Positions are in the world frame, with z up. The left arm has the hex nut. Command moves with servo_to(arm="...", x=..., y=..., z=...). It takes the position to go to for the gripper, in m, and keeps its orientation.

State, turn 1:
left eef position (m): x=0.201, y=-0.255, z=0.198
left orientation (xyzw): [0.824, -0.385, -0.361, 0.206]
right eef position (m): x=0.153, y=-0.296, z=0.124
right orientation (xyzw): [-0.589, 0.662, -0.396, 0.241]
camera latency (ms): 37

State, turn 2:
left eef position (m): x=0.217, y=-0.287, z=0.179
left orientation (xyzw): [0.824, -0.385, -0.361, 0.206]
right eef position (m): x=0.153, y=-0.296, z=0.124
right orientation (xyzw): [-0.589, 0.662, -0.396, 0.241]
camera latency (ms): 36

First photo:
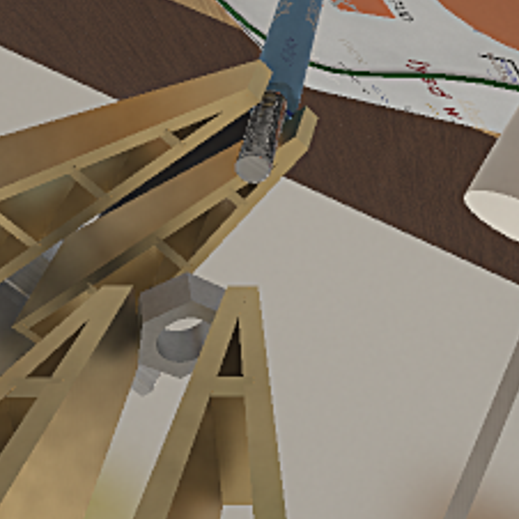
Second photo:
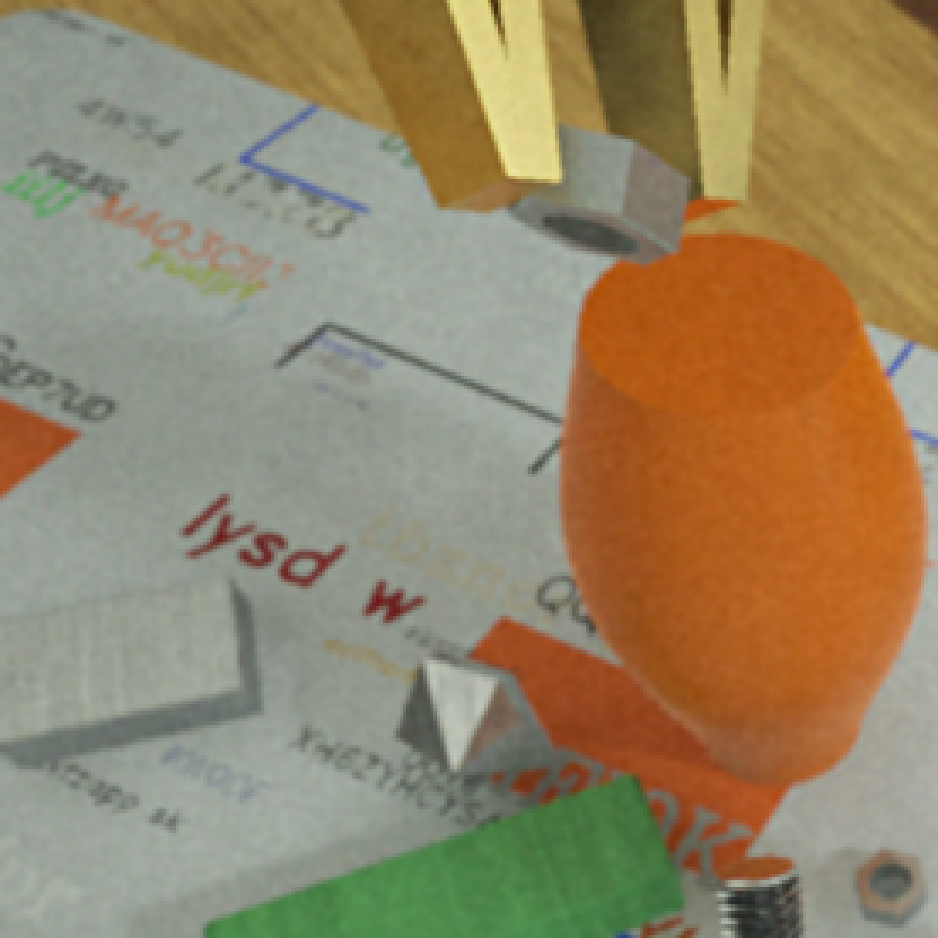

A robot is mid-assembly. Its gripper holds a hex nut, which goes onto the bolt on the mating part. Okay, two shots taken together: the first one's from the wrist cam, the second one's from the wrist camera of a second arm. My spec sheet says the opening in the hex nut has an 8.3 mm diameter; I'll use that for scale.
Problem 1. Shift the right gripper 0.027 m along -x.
servo_to(arm="right", x=0.126, y=-0.296, z=0.124)

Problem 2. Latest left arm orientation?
[0.824, -0.385, -0.361, 0.206]
